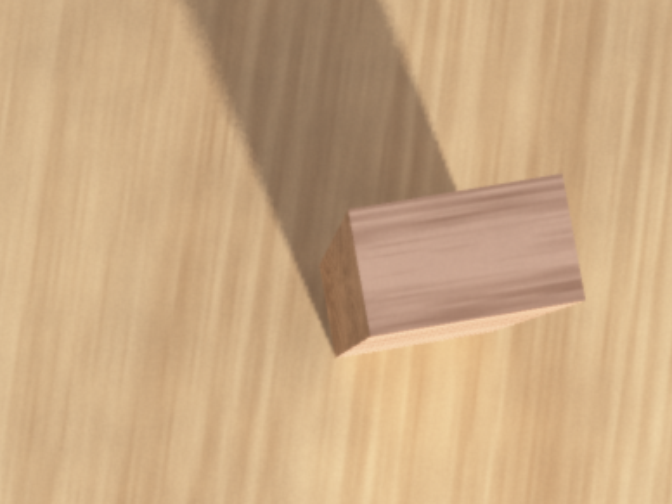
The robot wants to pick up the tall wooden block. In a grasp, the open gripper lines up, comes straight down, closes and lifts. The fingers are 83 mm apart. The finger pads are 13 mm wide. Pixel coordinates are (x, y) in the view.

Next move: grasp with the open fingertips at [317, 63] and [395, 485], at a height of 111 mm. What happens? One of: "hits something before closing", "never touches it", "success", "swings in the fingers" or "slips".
never touches it
